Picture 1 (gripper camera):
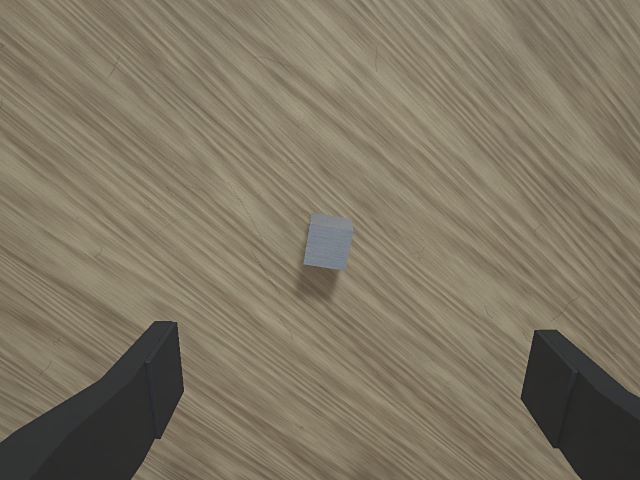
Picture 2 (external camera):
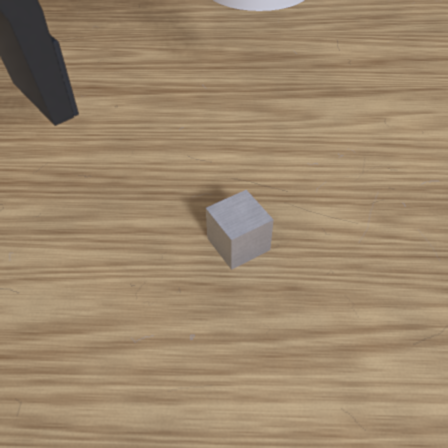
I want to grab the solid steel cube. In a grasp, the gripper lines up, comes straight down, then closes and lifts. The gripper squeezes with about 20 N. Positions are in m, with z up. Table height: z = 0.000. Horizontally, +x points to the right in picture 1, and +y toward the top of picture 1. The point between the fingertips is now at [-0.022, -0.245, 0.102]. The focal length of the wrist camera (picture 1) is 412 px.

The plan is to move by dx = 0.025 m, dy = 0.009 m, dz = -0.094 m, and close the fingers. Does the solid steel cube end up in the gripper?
Yes
